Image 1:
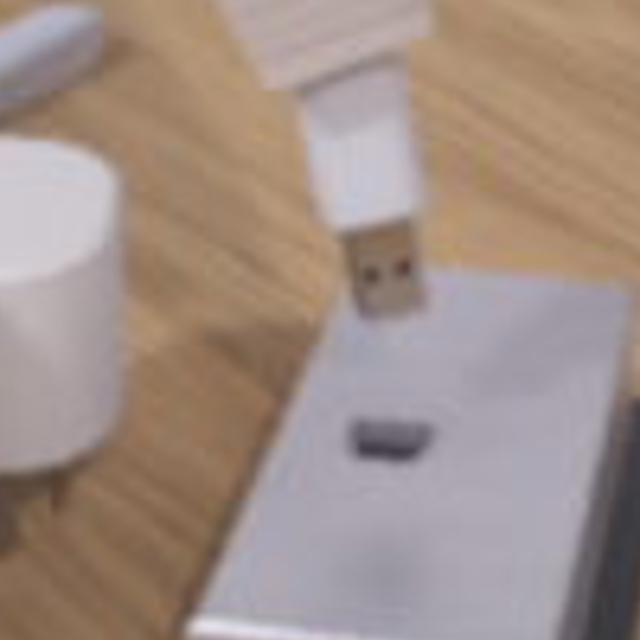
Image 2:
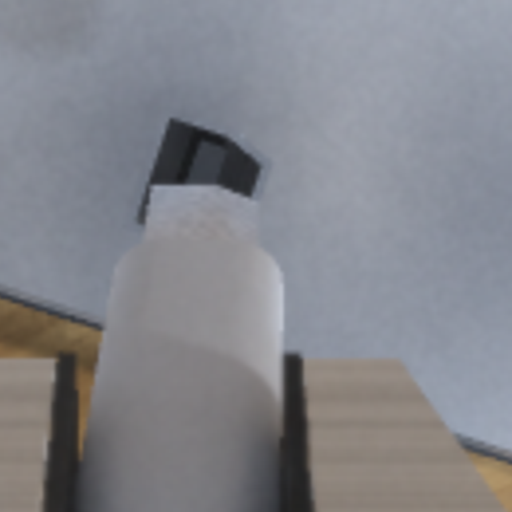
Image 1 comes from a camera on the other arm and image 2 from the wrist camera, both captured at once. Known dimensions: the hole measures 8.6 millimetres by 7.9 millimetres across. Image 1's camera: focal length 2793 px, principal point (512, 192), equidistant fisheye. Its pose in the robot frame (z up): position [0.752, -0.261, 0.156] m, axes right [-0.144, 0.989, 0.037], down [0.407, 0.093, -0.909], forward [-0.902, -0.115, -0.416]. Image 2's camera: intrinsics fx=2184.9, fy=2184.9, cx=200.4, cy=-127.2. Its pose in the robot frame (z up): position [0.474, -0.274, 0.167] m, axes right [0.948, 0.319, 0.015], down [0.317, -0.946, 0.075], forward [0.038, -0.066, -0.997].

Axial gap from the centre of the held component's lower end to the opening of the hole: 17 mm
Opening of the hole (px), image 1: (388, 441)
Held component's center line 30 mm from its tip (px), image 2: (184, 467)

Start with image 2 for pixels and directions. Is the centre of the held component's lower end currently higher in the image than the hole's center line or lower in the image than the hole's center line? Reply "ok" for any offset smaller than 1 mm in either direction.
ok

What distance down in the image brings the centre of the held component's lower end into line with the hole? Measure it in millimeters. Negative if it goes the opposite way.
0
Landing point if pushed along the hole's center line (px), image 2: (201, 184)
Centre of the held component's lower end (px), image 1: (392, 306)
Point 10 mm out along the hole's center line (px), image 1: (390, 361)

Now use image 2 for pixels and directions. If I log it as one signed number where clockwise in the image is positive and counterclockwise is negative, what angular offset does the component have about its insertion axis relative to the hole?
-19°

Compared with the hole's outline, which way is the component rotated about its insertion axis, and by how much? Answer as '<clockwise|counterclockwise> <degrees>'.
counterclockwise 19
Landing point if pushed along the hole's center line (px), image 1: (389, 441)
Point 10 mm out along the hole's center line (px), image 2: (203, 216)

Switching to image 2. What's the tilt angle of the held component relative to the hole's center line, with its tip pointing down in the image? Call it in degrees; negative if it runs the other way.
-11

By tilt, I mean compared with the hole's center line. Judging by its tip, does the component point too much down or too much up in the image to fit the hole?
up
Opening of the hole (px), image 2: (201, 186)
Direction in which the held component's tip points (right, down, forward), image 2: [0.04, -0.27, 0.96]
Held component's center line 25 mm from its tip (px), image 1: (349, 93)
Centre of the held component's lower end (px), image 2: (205, 237)

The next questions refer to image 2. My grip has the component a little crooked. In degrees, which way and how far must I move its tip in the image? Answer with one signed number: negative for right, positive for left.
3°

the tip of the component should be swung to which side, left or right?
left
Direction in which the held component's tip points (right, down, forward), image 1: [0.16, 0.91, 0.39]

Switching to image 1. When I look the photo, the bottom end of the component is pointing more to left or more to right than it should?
right
